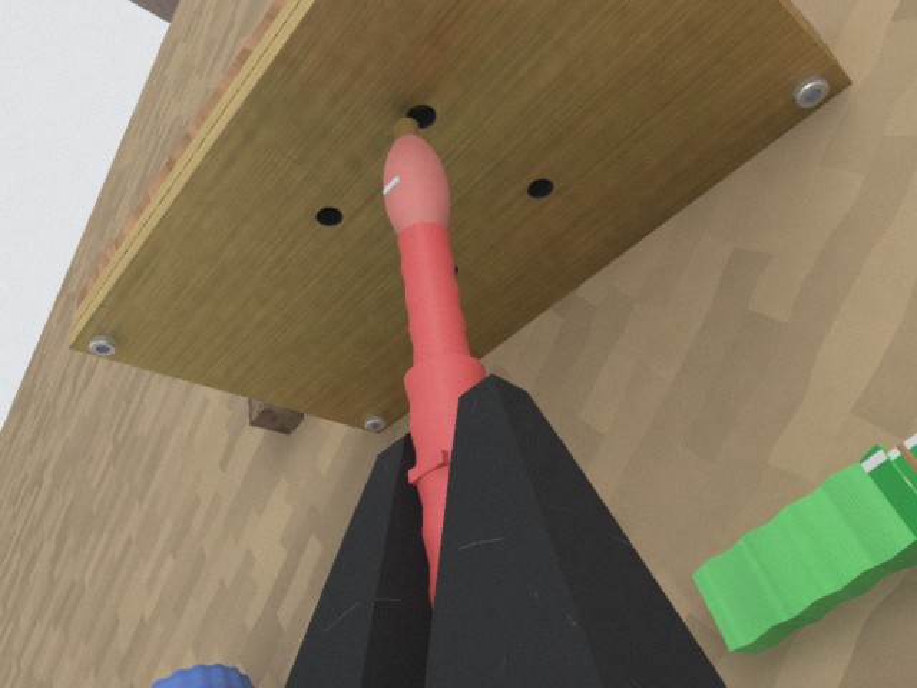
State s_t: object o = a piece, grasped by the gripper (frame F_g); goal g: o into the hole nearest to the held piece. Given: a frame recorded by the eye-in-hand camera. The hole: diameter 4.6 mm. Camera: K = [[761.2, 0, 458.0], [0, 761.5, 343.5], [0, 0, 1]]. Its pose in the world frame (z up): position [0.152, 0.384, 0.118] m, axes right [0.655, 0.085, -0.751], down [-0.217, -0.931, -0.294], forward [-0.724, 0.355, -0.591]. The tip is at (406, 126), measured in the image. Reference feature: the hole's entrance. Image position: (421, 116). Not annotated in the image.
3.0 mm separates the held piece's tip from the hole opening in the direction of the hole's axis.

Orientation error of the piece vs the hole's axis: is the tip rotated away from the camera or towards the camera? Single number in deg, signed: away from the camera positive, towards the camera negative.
-1

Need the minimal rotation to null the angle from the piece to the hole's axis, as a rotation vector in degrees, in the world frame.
[-1, 0, 0]

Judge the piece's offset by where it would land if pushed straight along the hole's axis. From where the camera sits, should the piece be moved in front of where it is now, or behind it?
behind

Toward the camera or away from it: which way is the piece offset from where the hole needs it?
Toward

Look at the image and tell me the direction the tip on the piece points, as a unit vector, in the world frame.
[-0.31, 0.95, 0.02]

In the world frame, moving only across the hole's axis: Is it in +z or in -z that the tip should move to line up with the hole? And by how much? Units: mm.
-z, 3 mm

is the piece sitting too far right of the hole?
no

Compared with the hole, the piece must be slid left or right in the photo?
Right

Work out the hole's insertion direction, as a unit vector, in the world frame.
[-0.32, 0.95, 0.00]

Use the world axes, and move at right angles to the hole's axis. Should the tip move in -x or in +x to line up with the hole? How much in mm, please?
+x, 1 mm

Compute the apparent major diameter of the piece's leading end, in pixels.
25 px

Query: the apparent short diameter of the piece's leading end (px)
19 px

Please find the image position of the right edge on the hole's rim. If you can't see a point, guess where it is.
(435, 115)

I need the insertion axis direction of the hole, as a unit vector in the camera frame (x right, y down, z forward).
[-0.13, -0.81, 0.57]

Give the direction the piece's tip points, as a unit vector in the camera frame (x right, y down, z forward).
[-0.14, -0.82, 0.55]

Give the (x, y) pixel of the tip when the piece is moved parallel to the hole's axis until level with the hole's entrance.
(404, 115)
